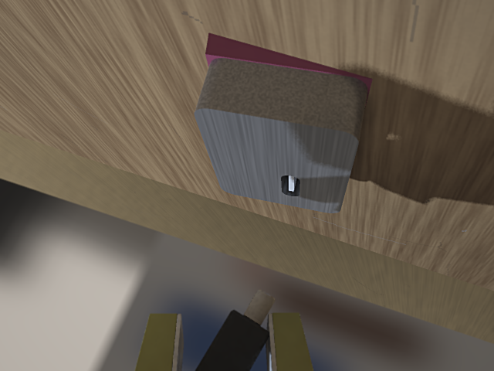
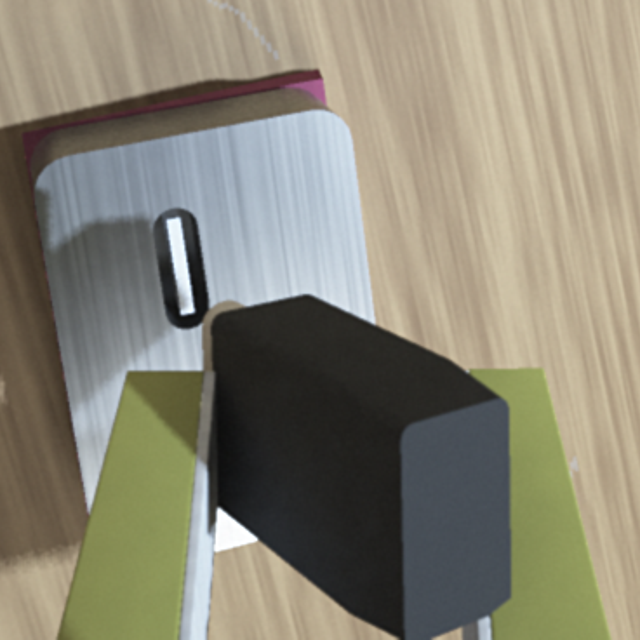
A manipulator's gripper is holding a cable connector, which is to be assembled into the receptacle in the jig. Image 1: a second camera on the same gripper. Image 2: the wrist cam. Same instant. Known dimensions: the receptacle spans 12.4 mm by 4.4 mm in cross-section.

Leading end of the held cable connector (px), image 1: (266, 295)
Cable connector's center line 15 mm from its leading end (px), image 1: (228, 359)
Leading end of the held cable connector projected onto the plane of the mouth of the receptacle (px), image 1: (290, 186)
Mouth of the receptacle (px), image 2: (181, 269)
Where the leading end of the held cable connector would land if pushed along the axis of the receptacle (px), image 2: (181, 269)
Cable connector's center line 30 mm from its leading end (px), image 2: (452, 516)
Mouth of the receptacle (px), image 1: (290, 186)
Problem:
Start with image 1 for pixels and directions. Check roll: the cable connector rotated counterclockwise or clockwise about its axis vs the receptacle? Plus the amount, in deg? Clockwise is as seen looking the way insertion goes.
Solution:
Clockwise, 7 degrees
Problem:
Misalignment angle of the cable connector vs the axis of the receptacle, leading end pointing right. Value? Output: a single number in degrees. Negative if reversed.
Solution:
18
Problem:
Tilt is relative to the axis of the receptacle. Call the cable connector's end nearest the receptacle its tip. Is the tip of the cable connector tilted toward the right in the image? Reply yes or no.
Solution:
yes
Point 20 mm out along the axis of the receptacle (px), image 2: (214, 347)
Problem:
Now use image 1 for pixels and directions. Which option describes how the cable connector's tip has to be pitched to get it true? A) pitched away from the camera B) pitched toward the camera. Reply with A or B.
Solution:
A
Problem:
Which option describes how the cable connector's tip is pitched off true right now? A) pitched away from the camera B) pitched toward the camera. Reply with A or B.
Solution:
B
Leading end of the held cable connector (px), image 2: (225, 374)
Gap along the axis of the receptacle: 2.6 cm
